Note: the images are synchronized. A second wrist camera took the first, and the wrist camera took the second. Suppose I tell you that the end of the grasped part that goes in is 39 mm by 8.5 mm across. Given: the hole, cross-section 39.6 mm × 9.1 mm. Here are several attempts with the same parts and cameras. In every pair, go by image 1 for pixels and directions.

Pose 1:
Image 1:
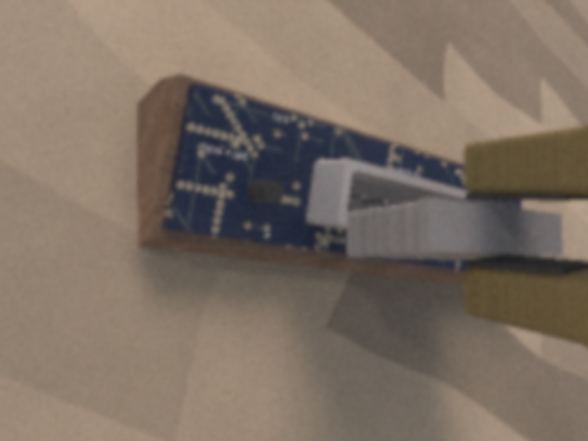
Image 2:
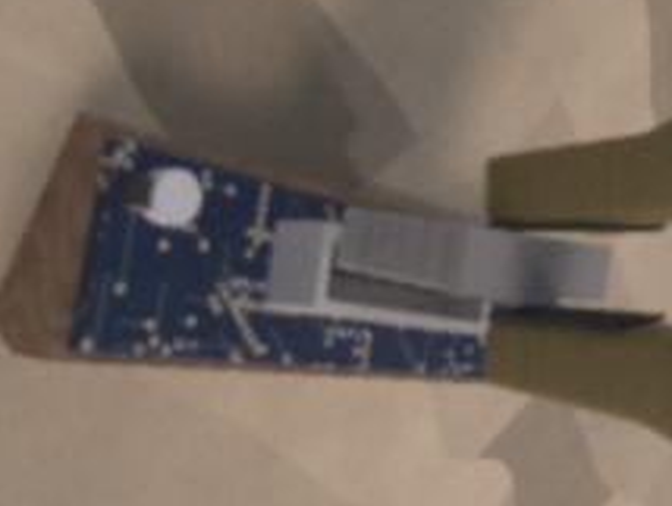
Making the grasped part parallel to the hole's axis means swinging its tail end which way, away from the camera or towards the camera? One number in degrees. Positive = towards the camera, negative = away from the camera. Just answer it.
0
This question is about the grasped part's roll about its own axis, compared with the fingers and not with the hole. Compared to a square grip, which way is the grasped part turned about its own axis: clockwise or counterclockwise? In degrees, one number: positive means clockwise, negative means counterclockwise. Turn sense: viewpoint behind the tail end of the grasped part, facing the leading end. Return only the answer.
+6
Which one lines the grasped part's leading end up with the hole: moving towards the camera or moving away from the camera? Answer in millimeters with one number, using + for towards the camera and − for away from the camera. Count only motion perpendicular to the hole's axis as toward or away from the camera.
-0.9
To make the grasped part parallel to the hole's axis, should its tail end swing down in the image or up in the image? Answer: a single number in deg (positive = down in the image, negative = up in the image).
+7

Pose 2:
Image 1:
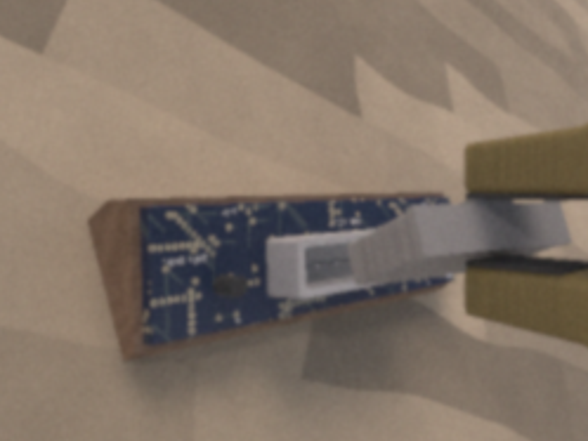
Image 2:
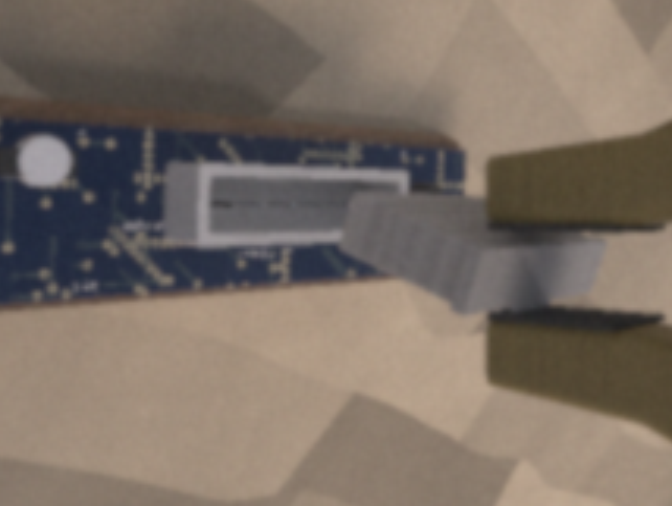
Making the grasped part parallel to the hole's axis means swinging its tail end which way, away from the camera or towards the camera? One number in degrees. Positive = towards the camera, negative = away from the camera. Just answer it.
-13
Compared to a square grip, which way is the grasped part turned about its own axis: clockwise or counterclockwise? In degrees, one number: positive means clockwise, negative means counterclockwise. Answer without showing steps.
+1
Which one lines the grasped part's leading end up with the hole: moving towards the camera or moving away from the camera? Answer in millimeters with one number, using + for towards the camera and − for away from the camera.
-5.1
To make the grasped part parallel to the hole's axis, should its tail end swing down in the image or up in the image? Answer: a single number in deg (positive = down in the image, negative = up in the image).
+16

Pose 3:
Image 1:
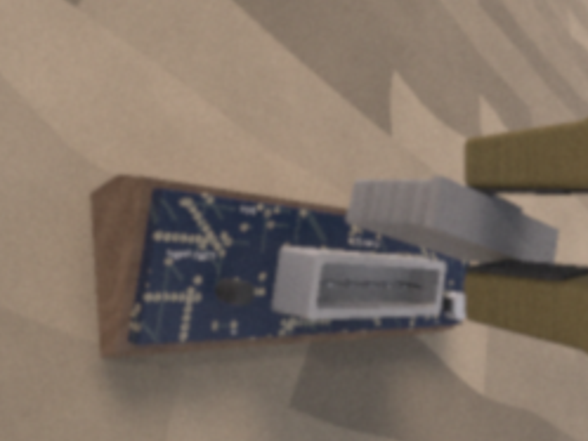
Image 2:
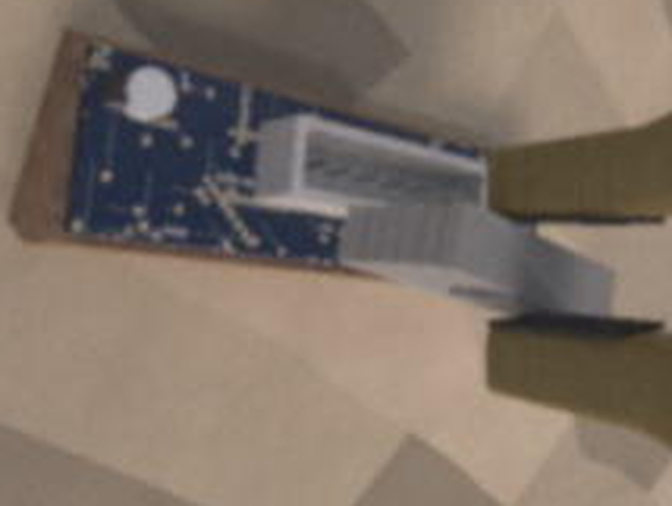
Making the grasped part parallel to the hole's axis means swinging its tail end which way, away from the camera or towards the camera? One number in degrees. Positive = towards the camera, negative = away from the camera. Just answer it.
-5
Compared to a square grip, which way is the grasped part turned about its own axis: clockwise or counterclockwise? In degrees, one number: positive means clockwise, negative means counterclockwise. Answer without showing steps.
+16
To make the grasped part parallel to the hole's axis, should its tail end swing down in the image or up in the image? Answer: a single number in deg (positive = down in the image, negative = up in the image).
+2

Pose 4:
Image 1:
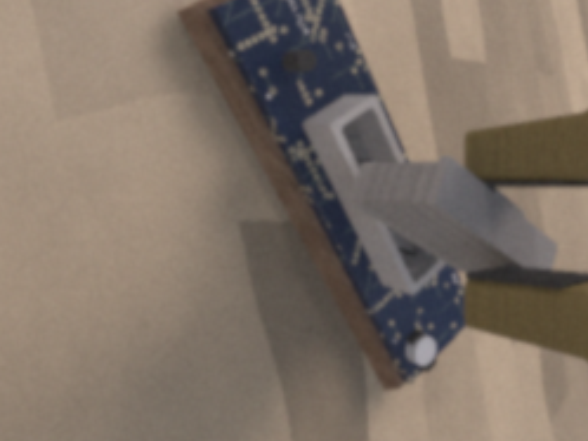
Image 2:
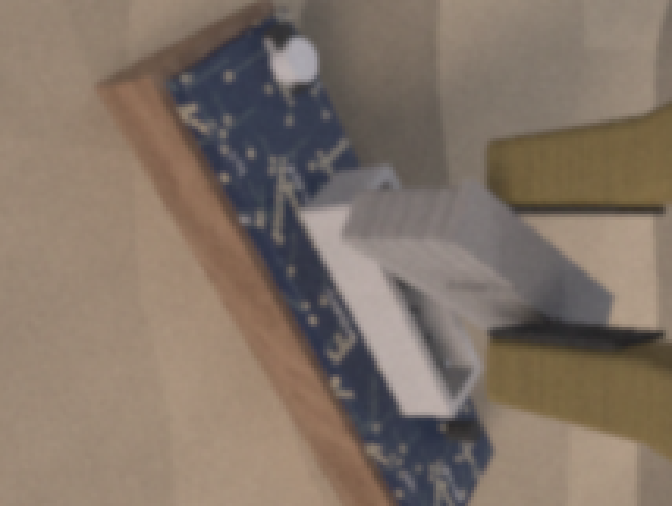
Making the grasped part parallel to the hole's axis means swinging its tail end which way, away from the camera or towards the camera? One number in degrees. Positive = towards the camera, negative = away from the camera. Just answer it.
+6
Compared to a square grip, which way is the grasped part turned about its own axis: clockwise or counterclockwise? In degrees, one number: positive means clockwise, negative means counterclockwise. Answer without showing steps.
+26
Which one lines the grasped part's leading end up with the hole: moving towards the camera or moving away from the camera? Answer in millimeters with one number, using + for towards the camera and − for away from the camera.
+3.8
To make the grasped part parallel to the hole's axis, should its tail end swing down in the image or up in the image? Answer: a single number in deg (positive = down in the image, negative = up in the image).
+6

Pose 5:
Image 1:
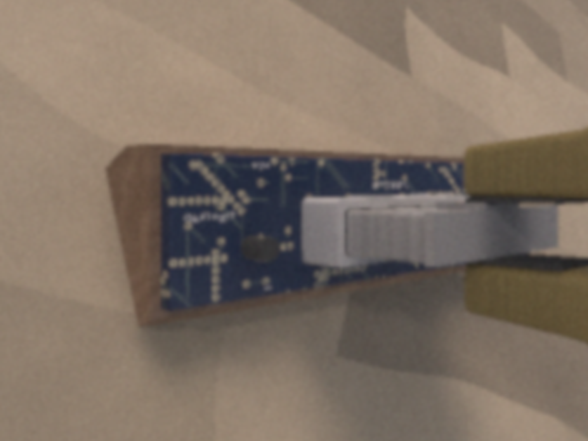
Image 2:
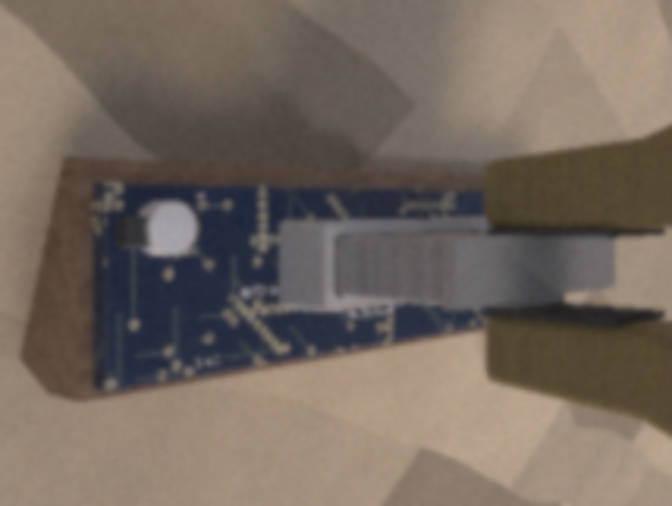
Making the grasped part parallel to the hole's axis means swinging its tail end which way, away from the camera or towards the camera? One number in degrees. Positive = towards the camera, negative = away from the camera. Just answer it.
0
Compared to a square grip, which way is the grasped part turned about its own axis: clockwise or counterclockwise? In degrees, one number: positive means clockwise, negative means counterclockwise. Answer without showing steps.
0
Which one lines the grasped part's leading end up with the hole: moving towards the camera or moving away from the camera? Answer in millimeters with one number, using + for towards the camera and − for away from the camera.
0.0
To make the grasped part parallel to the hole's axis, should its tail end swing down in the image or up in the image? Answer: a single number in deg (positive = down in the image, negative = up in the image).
0

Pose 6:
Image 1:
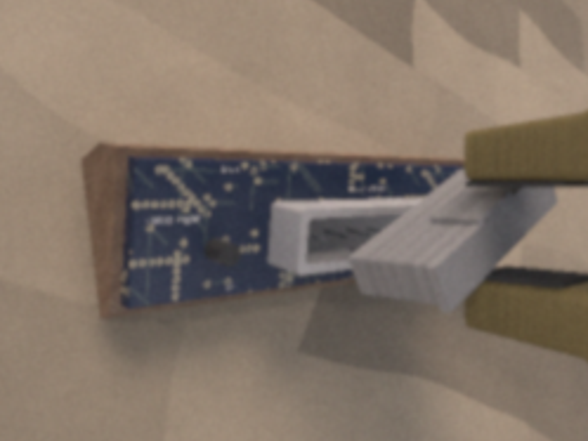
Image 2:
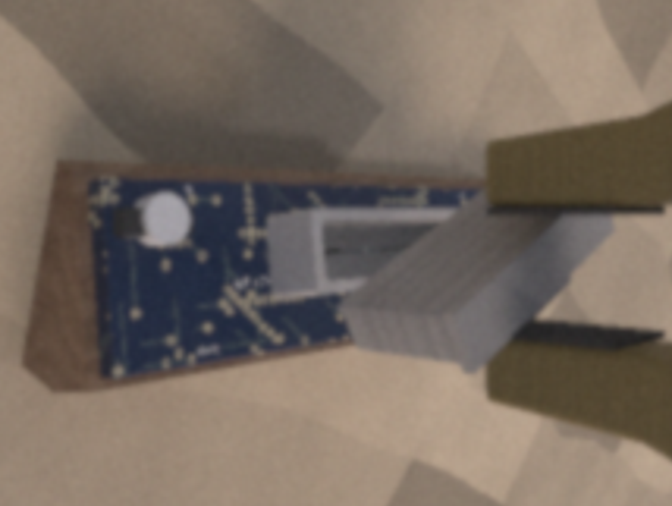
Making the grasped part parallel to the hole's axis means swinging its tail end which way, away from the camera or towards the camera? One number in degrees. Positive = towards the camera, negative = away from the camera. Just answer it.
+1
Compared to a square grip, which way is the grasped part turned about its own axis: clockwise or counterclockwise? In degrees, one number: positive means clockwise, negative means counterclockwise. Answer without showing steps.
-26
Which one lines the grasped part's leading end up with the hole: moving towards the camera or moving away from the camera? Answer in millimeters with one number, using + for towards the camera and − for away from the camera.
+2.3
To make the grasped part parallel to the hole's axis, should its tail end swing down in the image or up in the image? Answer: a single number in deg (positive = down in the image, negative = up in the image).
+7
